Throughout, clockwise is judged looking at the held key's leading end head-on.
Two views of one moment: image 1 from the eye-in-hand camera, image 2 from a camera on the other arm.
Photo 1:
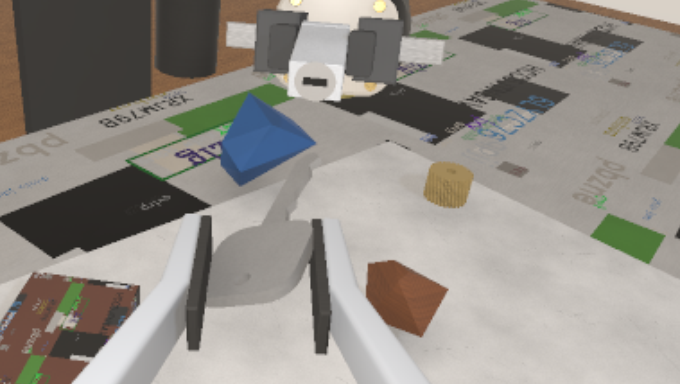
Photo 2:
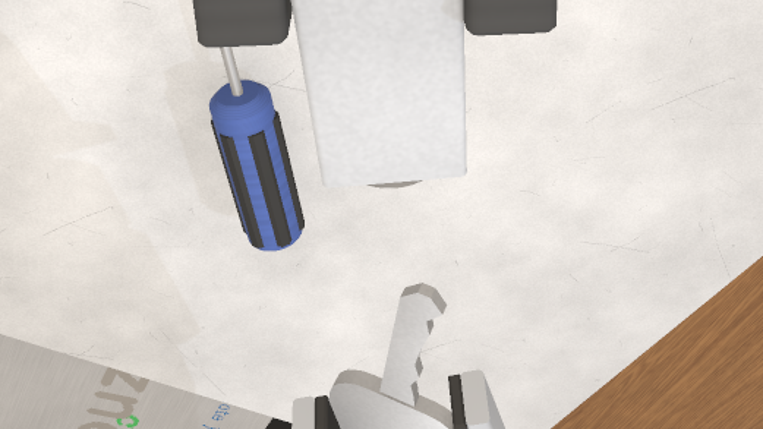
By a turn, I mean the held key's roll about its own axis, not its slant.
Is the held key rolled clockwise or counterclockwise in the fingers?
Clockwise
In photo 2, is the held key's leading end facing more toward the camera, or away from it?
Toward
